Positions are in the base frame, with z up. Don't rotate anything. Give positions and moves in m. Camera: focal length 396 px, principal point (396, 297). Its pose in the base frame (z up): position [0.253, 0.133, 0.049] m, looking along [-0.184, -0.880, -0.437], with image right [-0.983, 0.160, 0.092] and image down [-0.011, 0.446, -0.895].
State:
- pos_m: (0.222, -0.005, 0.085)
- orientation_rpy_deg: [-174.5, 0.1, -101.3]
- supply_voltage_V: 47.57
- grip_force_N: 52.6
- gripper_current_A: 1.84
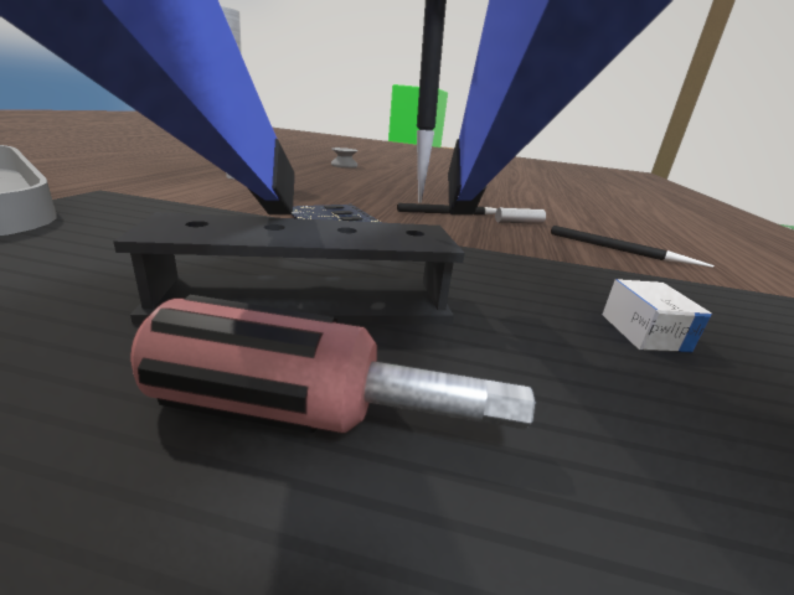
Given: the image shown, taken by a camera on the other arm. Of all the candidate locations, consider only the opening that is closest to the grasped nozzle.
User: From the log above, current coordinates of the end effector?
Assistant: (0.222, -0.005, 0.085)
